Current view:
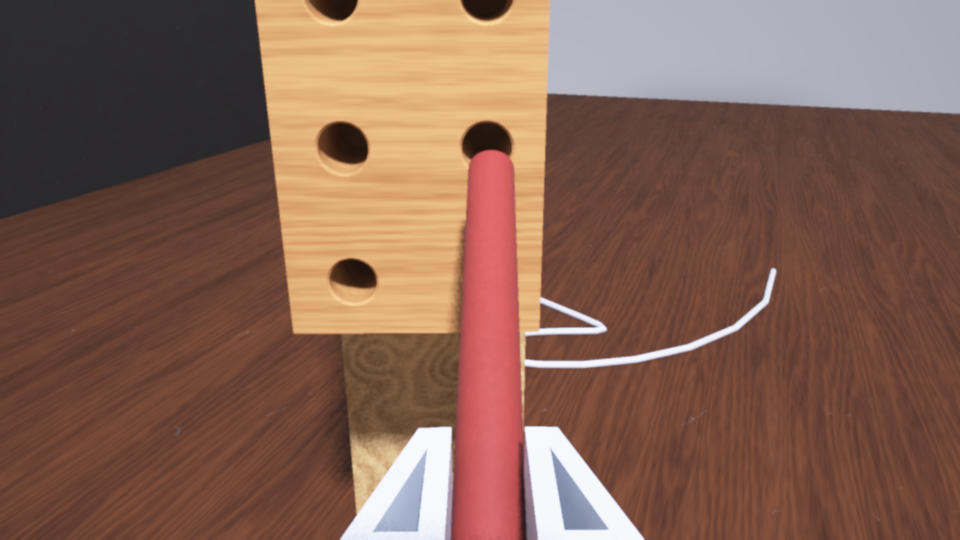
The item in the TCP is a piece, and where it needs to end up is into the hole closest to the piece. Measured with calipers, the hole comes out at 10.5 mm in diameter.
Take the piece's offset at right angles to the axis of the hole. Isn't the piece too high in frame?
No

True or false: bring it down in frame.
False

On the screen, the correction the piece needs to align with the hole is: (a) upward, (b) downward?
(a) upward

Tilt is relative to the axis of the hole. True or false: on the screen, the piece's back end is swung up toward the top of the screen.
False

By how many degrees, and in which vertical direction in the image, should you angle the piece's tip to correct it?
21° down

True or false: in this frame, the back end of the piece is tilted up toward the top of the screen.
False

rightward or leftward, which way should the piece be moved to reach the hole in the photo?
leftward

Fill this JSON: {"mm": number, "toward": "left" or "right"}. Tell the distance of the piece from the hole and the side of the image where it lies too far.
{"mm": 0.7, "toward": "right"}

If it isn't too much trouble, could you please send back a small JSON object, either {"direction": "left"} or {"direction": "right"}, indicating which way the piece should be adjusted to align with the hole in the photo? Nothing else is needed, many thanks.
{"direction": "left"}
